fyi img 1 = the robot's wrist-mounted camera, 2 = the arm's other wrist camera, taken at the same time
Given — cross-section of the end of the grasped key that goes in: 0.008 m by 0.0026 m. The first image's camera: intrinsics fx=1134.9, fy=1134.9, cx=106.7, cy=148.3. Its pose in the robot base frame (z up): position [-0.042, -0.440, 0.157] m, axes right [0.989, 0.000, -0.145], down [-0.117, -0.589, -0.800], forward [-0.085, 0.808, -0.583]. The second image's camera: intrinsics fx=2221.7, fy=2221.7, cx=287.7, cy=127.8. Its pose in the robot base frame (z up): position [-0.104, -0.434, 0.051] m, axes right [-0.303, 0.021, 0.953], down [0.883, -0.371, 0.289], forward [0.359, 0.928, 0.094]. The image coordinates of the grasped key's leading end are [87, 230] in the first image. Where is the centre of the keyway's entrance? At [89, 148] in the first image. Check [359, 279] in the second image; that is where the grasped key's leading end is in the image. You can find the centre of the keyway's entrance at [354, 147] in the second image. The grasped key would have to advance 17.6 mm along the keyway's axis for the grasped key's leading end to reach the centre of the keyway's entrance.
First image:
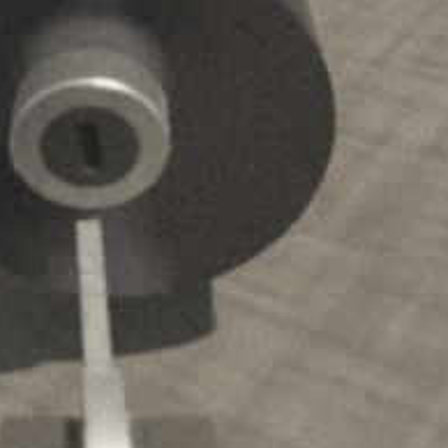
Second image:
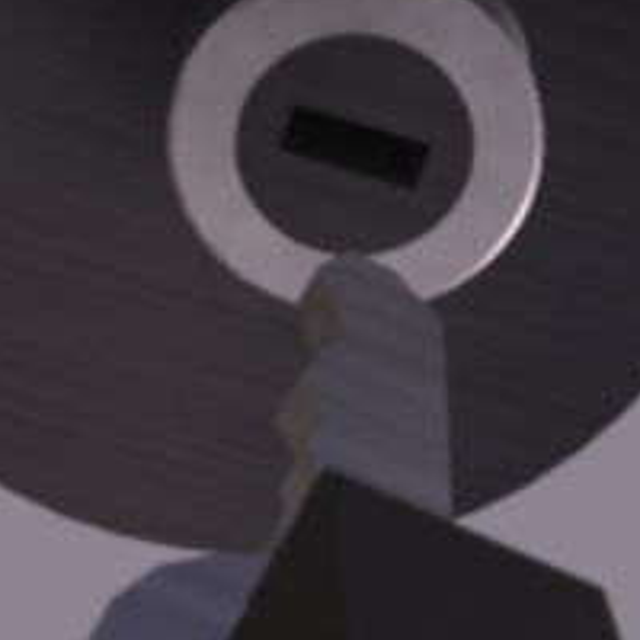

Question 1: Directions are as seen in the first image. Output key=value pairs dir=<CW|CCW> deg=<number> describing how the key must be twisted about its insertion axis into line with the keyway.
dir=CCW deg=8
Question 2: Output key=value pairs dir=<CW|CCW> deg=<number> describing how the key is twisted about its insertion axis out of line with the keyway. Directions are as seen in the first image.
dir=CW deg=8
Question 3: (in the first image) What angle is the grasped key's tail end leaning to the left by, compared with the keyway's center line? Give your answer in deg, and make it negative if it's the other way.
-3
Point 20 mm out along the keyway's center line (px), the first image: [87, 244]
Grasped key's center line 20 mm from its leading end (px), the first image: [95, 347]
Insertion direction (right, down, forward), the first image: [0.00, -0.59, 0.81]
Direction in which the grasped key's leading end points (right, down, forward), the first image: [-0.06, -0.58, 0.81]
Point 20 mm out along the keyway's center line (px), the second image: [357, 299]
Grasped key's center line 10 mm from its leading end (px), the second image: [357, 383]
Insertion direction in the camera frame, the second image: [0.02, -0.37, 0.93]
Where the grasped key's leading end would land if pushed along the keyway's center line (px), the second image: [357, 147]
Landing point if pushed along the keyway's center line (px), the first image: [89, 147]
